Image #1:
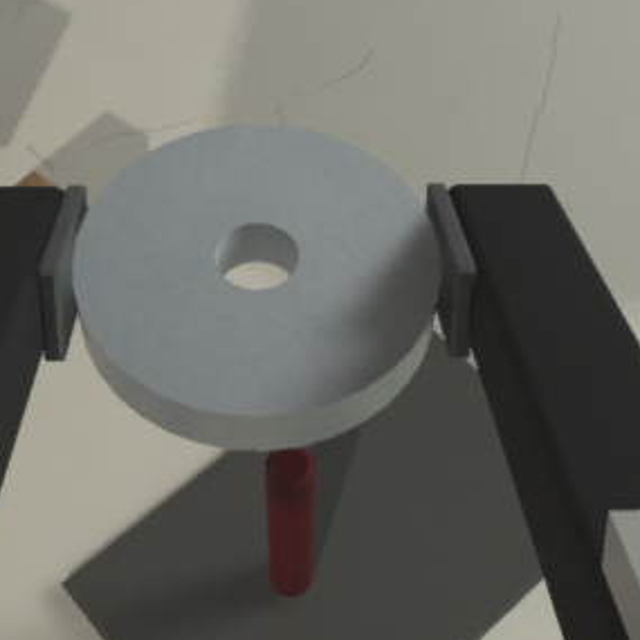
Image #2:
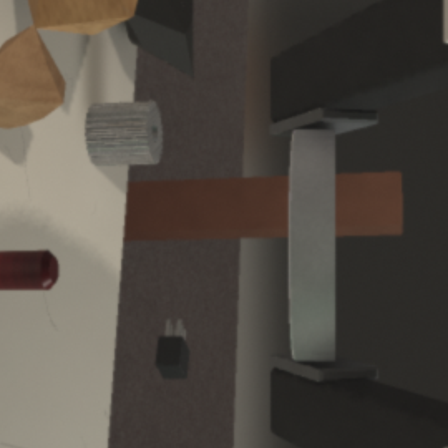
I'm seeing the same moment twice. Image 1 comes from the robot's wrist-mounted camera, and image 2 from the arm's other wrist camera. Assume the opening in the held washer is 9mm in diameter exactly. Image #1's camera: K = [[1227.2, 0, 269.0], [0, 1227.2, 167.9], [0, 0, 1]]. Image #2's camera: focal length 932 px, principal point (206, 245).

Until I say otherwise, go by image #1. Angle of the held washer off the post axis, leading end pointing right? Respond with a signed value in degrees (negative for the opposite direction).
-1
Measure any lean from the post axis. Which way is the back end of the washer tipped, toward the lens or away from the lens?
Away from the lens
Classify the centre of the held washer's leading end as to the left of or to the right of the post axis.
Left
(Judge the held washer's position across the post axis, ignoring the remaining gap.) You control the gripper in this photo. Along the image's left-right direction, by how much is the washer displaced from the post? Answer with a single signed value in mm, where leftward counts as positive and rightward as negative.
+4 mm
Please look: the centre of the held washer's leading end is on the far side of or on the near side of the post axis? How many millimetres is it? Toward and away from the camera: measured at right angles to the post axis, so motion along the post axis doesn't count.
0 mm
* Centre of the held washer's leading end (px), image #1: (257, 294)
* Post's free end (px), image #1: (290, 463)
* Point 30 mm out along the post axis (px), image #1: (289, 356)
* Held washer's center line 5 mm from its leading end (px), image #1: (257, 266)
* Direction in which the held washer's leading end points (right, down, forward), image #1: [0.00, 0.67, 0.74]
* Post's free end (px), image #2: (54, 269)
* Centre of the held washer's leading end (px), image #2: (294, 245)
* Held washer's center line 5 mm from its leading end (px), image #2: (323, 245)
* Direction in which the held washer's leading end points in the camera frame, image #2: [-0.99, 0.00, 0.14]
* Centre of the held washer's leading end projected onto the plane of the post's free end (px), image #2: (54, 250)
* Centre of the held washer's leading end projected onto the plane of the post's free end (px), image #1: (264, 462)
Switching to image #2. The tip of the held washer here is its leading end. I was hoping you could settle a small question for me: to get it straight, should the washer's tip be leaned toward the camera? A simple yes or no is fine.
No
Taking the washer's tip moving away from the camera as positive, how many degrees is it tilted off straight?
-4°
